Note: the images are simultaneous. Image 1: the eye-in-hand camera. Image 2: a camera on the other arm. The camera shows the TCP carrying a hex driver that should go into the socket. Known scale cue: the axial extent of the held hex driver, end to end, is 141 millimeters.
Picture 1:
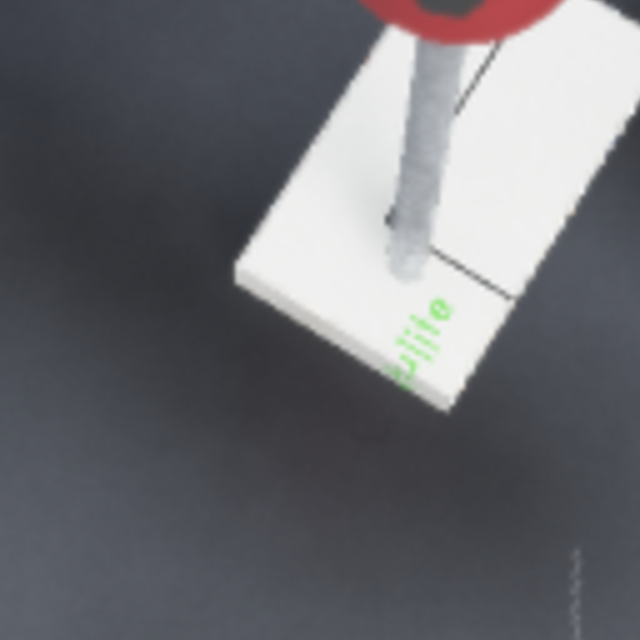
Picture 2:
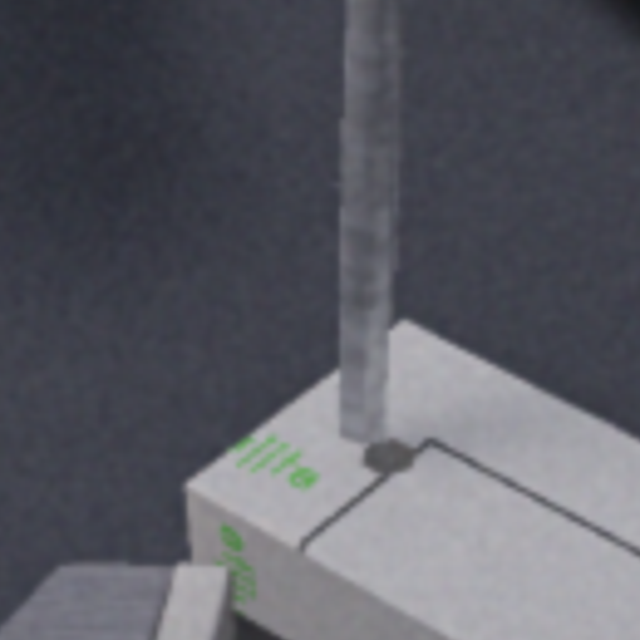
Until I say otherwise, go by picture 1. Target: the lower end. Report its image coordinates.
(406,267)
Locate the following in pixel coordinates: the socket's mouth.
(409,250)
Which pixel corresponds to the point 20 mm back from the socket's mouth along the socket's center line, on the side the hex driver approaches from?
(422,198)
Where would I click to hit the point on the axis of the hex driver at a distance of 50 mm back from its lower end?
(436,75)
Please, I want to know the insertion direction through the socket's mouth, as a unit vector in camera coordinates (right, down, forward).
[-0.06, 0.16, 0.99]
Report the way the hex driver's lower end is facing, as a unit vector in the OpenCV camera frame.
[-0.05, 0.21, 0.98]
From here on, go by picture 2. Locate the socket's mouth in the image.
(388,457)
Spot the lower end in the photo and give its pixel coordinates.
(361,430)
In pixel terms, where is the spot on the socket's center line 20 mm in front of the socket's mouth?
(380,172)
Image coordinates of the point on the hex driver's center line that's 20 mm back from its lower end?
(371,141)
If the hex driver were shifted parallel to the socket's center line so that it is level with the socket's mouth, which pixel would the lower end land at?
(362,452)
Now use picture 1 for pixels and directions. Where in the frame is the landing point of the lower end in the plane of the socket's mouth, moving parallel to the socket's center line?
(405,271)
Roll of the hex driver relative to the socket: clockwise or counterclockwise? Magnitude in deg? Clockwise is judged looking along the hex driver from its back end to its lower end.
Unclear from this view: probably between 3.0° counterclockwise and 33.0° counterclockwise. A closer look or another angle would help.
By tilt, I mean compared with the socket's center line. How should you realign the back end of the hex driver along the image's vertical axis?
Tilt it down
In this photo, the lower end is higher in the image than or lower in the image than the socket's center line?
lower
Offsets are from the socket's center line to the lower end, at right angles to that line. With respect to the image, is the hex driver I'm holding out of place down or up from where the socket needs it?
down
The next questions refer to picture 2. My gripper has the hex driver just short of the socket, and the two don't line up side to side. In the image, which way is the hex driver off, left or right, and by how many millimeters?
Left, 1.5 mm
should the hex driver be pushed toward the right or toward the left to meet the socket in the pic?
toward the right
